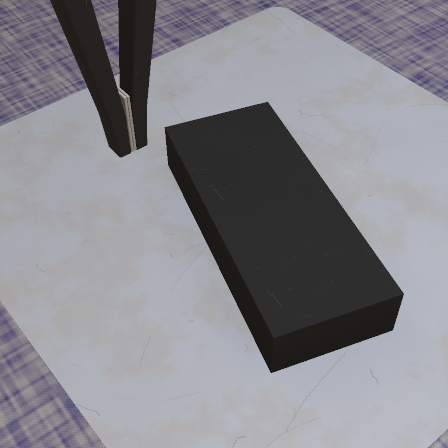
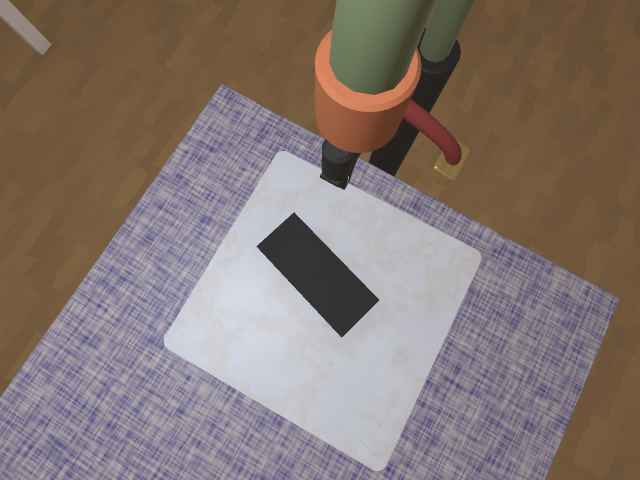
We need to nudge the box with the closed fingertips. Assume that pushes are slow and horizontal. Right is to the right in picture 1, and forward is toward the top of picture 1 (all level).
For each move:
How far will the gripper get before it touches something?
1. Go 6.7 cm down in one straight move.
All the way
